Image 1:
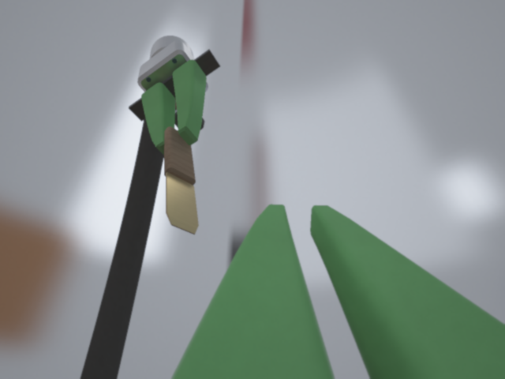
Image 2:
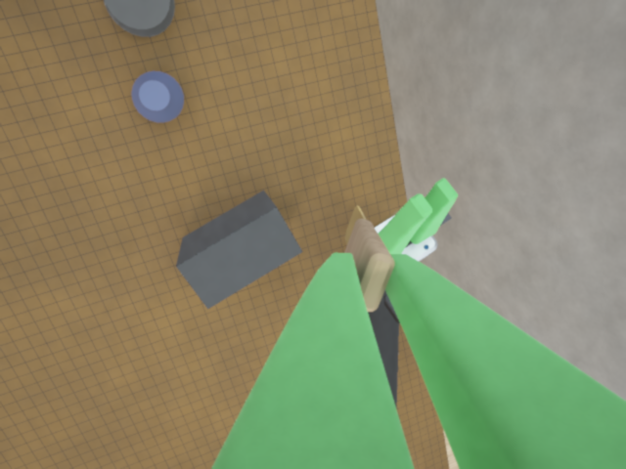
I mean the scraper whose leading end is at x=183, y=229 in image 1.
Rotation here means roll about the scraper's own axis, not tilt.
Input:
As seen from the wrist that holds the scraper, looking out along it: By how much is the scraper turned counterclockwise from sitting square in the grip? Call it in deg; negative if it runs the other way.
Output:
-18
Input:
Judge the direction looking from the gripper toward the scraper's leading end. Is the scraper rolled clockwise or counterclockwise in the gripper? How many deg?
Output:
18° clockwise
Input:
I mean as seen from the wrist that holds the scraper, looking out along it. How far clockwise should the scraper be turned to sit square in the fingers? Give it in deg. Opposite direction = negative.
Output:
-18
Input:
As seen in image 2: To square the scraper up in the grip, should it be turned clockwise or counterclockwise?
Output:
Counterclockwise
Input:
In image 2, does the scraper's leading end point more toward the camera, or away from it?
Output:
Away
